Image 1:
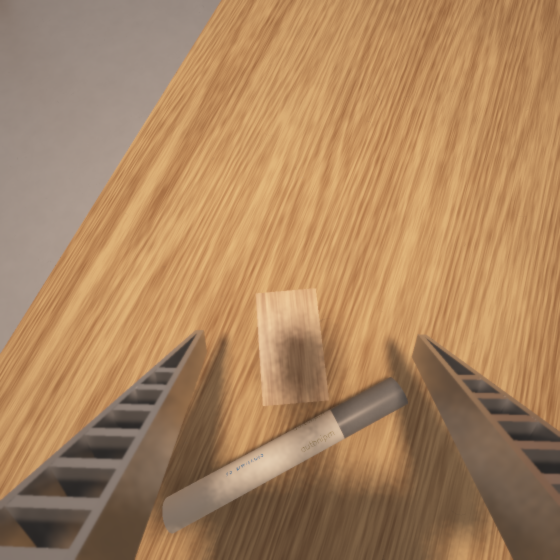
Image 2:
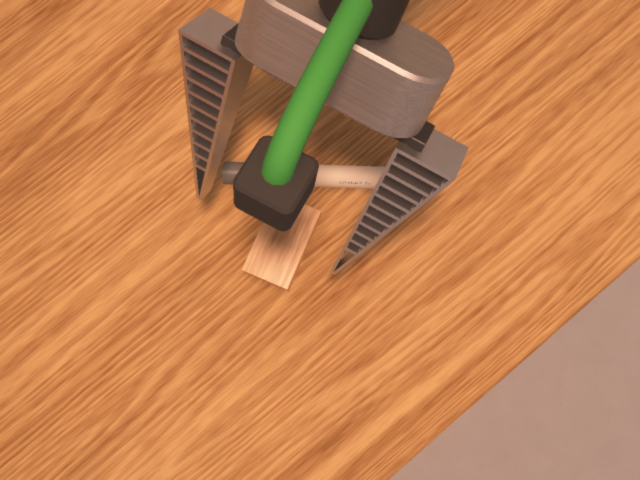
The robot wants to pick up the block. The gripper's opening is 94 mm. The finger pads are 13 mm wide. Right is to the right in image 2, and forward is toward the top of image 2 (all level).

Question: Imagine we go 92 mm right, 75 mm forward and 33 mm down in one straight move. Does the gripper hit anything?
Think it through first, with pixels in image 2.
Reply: Path of the gripper's tip: (269, 230) to (403, 132)
Height above the table: 51 mm to 18 mm
Nothing is in the way.
Answer: No
